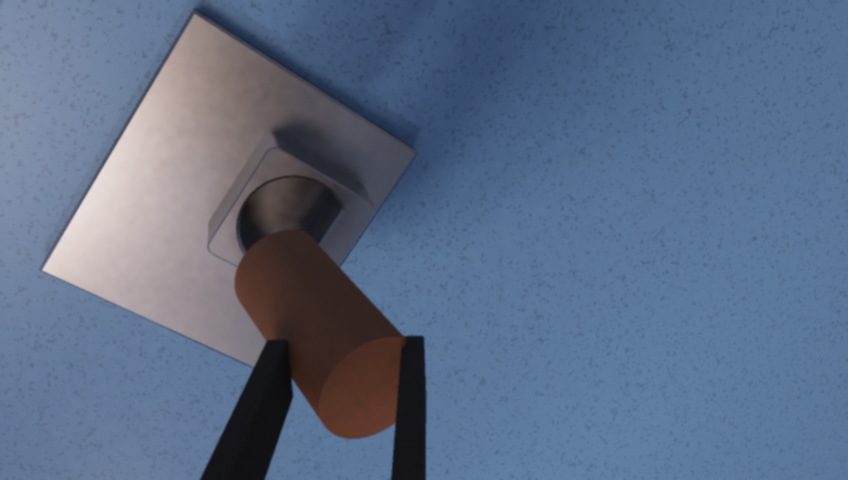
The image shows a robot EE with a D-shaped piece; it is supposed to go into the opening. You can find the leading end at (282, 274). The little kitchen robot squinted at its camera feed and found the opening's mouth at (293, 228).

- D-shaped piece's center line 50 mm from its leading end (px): (373, 387)
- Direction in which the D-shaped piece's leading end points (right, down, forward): [-0.51, -0.44, 0.74]
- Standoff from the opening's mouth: 15 mm
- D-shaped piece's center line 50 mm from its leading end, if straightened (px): (300, 376)
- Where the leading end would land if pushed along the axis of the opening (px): (278, 252)
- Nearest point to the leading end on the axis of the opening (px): (297, 249)

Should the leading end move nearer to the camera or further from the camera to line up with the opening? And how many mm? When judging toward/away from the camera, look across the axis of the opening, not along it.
Nearer, 6 mm

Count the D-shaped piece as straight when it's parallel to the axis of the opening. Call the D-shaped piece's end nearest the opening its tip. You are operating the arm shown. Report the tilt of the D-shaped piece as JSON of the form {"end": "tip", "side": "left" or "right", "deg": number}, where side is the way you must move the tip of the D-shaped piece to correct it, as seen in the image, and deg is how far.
{"end": "tip", "side": "right", "deg": 16.5}

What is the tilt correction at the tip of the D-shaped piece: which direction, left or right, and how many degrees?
Right, 16.5°

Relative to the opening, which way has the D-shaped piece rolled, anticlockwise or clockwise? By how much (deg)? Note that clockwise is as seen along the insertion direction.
Anticlockwise, 36.6 degrees

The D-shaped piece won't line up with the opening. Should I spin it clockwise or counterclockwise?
Spin it 36.6° clockwise.

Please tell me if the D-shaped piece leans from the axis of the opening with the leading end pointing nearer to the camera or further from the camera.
Nearer

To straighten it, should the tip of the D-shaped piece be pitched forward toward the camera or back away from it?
The tip should be pitched back away from the camera.
